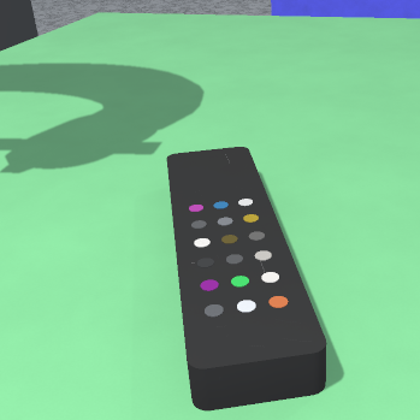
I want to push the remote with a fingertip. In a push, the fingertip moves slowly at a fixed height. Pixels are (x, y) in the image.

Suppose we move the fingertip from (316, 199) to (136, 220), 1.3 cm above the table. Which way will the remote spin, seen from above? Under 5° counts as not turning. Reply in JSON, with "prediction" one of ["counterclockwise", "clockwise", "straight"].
{"prediction": "counterclockwise"}
